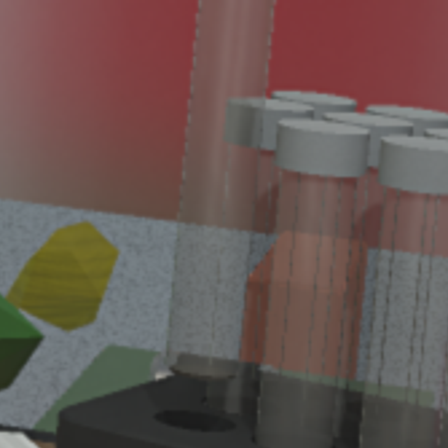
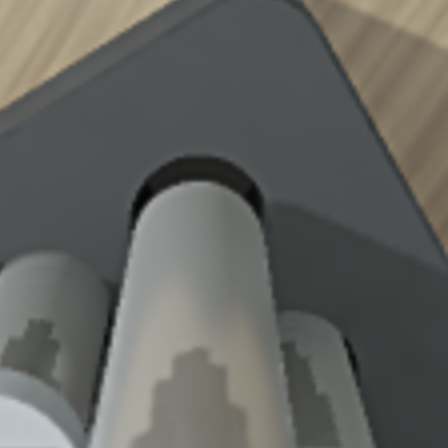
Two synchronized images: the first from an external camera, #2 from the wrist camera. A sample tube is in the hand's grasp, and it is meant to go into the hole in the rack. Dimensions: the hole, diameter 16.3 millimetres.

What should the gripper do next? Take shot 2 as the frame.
It's lined up and straight, so guide it straight in.
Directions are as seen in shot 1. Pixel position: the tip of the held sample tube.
[201, 372]
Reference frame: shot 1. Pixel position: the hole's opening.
[194, 421]
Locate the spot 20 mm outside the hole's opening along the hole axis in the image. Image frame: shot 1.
[204, 322]
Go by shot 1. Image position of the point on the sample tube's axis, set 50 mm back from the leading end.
[225, 123]
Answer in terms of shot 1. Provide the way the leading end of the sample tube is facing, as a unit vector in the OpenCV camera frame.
[-0.08, 0.99, 0.07]
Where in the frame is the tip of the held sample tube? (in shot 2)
[198, 246]
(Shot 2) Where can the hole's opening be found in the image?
[199, 226]
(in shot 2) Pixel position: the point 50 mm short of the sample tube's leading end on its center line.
[195, 365]
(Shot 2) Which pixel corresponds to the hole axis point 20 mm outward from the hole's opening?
[198, 261]
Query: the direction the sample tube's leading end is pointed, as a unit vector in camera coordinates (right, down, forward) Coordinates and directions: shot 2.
[0.02, -0.34, 0.94]
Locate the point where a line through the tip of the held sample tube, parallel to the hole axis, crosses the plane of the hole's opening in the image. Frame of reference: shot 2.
[198, 229]
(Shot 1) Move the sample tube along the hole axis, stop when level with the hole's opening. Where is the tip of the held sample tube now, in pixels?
[196, 421]
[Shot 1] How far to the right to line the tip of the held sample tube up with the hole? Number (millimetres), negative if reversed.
-0.4
